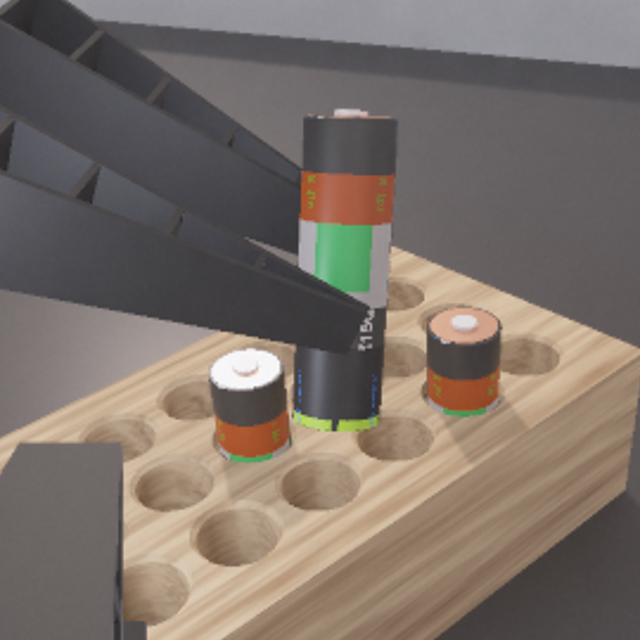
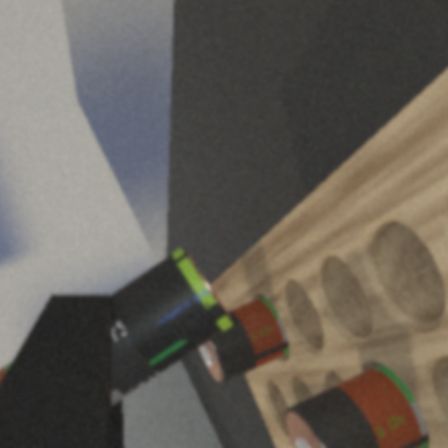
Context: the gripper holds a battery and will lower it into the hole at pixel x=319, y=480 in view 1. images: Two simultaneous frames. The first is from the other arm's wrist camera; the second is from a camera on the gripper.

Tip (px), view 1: (335, 419)
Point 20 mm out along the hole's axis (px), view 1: (315, 420)
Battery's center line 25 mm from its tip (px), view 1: (341, 316)
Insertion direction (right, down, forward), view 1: [0.09, 0.83, 0.56]
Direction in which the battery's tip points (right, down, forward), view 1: [-0.03, 0.97, 0.25]
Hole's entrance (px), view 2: (340, 298)
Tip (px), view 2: (208, 284)
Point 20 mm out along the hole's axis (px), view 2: (269, 329)
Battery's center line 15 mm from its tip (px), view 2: (153, 321)
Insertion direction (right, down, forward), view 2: [0.90, -0.34, 0.27]
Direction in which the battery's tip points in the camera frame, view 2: [0.83, -0.56, -0.01]
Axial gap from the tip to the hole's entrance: 30.9 mm
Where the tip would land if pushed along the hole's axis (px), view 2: (324, 239)
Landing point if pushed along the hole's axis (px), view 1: (342, 516)

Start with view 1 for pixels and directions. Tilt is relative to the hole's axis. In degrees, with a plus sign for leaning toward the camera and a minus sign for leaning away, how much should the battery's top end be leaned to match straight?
+19°

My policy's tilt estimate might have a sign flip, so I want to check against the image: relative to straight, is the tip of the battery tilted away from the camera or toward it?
The tip is tilted toward the camera.

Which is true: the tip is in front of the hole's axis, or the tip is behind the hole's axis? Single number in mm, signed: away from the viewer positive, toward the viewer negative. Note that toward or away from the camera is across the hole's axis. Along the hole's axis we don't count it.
-14.7

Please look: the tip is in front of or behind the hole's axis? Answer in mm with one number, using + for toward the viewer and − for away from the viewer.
14.7

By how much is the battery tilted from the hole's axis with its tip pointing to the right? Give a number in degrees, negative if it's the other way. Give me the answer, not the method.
-7

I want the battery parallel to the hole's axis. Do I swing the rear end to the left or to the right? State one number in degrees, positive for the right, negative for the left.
-7

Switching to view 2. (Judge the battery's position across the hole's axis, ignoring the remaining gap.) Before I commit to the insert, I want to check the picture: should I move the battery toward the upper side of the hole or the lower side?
Move it toward the lower side in the picture.
